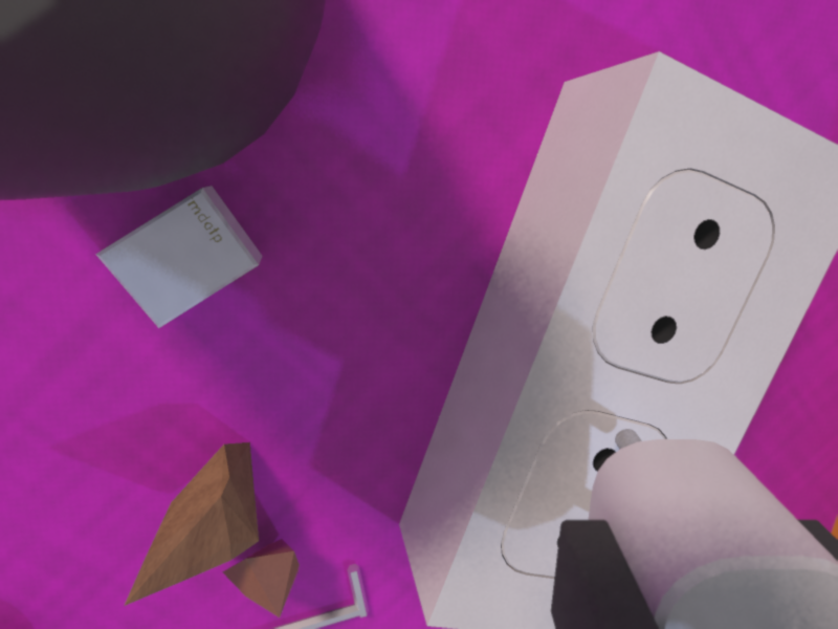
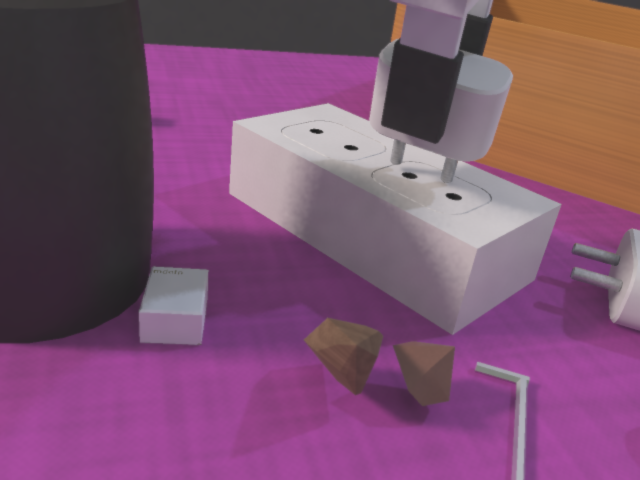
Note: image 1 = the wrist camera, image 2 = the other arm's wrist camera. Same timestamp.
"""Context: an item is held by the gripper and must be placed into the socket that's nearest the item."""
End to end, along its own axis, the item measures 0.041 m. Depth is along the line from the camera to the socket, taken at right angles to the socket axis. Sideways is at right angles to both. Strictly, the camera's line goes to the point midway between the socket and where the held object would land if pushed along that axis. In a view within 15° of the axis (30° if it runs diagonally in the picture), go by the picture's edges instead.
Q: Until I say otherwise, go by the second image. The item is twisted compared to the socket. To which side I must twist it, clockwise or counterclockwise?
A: Clockwise
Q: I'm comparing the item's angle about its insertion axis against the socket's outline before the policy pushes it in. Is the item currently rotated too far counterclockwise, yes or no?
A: Yes.
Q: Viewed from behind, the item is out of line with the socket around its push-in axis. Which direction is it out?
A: Counterclockwise
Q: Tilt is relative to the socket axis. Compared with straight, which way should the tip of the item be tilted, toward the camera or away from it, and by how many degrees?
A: Toward the camera, 13°
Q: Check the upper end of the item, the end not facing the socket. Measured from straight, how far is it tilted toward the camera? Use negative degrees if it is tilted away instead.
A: 13°
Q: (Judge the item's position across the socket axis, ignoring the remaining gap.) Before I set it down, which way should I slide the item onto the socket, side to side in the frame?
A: Right
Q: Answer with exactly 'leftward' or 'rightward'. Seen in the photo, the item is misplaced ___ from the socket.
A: leftward
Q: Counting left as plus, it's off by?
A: 4.6 mm
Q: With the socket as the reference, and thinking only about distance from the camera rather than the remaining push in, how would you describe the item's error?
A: Further from the camera than the target
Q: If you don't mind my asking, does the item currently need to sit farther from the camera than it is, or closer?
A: closer
